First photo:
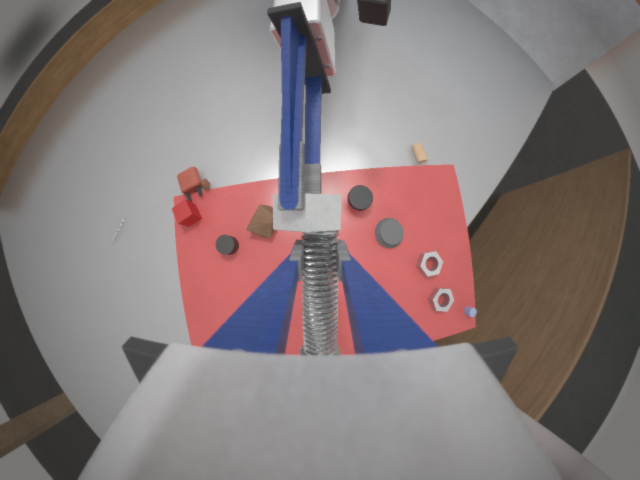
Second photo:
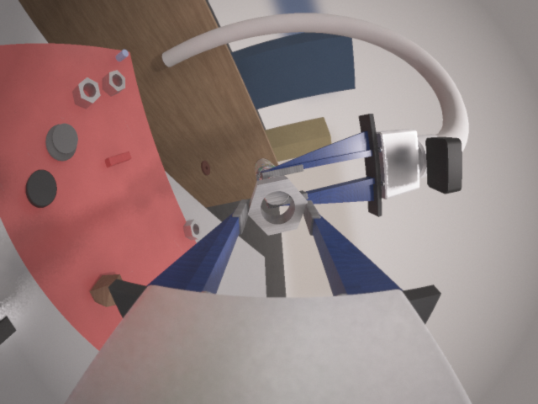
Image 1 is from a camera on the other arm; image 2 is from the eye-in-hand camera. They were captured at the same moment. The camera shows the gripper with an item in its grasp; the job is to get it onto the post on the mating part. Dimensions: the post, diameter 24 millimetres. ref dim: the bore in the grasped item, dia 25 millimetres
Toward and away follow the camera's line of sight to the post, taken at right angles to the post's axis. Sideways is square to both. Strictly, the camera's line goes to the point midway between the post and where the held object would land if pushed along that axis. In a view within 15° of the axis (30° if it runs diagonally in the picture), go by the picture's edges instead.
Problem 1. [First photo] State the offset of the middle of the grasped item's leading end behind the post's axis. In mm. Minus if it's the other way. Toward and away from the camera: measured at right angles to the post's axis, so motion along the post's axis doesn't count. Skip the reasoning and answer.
+3
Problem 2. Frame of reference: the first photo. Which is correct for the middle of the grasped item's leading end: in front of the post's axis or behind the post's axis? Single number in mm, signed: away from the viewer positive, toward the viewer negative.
+3
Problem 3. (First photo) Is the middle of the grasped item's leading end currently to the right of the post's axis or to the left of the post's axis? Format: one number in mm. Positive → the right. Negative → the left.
-8
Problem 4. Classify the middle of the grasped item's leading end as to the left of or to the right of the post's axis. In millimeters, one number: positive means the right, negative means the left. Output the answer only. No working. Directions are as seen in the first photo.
-8
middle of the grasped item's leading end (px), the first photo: (307, 227)
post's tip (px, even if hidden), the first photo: (320, 229)
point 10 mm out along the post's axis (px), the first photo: (320, 212)
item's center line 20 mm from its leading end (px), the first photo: (307, 195)
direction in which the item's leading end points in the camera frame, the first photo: [-0.01, 0.99, 0.16]
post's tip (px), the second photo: (276, 191)
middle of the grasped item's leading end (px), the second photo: (275, 201)
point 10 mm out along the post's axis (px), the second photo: (278, 194)
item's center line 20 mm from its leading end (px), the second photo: (278, 208)
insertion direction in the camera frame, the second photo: [-0.08, -0.26, 0.96]
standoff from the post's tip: 0 mm
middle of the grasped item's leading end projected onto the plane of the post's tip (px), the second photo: (275, 200)
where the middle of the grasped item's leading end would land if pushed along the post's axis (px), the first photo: (307, 228)
